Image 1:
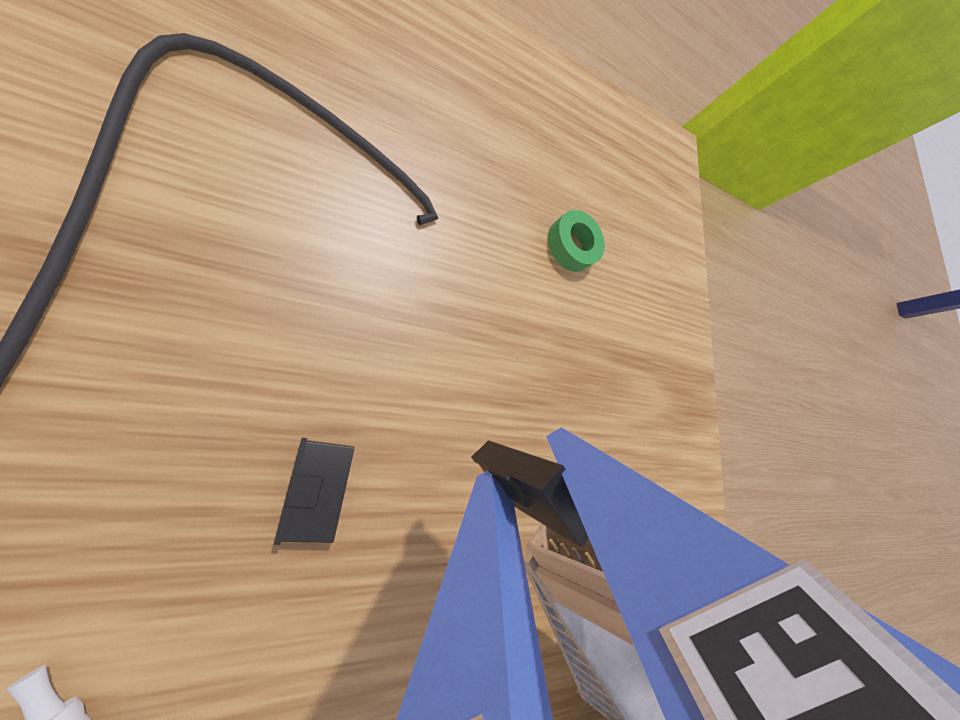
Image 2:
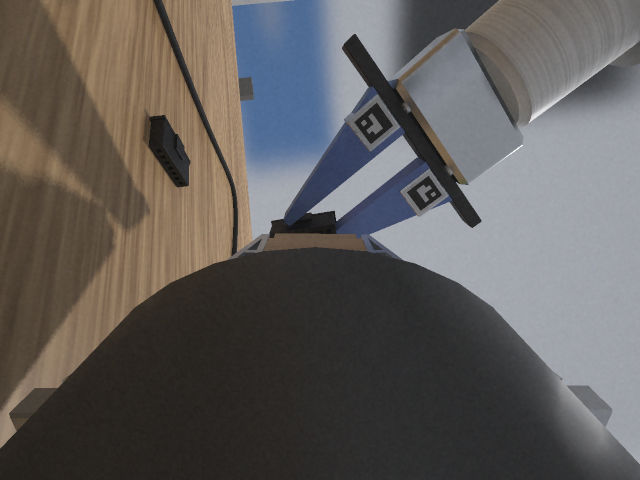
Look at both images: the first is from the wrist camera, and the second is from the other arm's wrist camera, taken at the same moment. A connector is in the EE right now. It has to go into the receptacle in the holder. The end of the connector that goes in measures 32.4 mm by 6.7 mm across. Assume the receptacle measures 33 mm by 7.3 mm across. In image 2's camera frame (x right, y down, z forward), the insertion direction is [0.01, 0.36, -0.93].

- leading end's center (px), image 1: [546, 512]
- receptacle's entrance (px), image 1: [583, 549]
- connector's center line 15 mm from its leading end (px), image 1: [516, 469]
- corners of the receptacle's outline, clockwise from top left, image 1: [545, 522], [651, 557], [638, 586], [531, 542]
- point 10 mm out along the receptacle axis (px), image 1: [565, 519]
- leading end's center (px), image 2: [302, 235]
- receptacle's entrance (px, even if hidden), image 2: [315, 244]
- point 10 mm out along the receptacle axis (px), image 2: [315, 236]
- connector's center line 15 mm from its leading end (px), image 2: [303, 224]
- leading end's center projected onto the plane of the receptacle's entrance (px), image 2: [302, 243]
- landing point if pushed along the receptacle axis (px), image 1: [565, 542]
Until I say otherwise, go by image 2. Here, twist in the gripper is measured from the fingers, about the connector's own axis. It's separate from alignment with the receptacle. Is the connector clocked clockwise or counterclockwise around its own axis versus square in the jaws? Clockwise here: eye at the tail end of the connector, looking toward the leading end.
counterclockwise
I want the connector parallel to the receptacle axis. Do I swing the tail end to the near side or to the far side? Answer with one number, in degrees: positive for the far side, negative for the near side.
3
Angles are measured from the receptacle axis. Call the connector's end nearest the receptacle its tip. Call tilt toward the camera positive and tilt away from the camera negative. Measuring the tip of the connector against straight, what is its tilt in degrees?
-3°
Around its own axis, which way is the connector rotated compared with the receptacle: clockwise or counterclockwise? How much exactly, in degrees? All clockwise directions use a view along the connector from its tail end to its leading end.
clockwise, 10°
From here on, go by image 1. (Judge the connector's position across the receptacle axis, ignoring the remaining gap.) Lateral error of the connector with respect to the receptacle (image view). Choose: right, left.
Left
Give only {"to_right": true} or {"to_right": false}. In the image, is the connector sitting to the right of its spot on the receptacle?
{"to_right": false}
